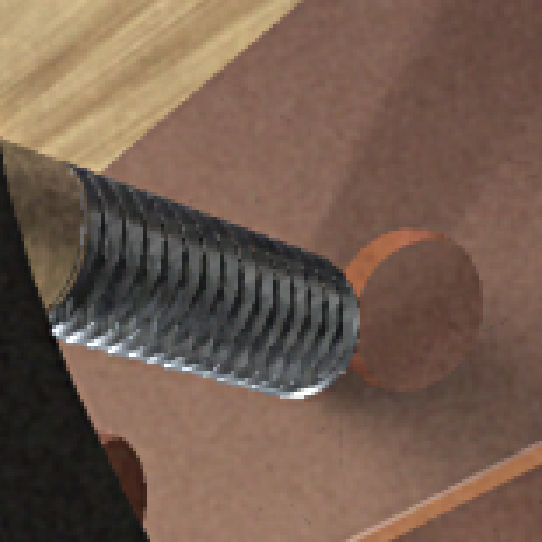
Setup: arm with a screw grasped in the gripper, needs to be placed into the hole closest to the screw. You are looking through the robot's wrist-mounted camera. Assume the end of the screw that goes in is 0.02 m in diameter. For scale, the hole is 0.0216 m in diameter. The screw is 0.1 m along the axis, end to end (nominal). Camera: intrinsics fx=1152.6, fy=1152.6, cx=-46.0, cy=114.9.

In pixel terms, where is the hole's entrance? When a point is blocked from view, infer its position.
(403, 307)

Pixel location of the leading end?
(300, 326)

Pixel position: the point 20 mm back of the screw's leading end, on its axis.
(200, 294)

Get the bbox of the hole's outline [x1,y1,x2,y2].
[332, 228, 482, 390]

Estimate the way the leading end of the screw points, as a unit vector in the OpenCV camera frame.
[0.79, 0.30, 0.54]

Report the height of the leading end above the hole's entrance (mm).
5.8

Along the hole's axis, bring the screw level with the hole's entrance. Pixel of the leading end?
(326, 336)

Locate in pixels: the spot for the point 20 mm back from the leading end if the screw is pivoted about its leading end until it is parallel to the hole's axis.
(200, 287)

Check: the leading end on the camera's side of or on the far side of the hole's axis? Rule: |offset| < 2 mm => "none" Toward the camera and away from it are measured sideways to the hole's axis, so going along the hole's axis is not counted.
Far side

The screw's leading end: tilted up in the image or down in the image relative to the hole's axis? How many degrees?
3° up

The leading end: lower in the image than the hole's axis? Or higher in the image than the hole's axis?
Lower

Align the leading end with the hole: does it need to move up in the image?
Yes
